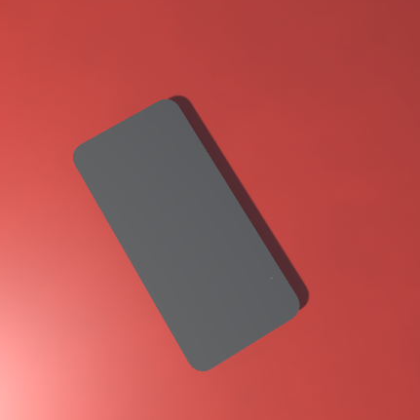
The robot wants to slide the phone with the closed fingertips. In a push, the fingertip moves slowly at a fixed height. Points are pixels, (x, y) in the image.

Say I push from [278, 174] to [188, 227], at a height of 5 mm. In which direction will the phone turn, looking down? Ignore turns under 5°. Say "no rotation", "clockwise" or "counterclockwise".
no rotation
